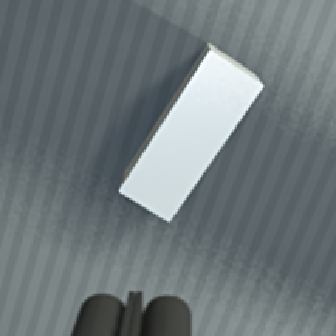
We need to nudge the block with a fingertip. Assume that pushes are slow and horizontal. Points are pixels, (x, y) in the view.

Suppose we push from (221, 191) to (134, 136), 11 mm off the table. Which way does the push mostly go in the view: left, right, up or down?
left

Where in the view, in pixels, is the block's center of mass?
(189, 131)

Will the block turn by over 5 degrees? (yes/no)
yes
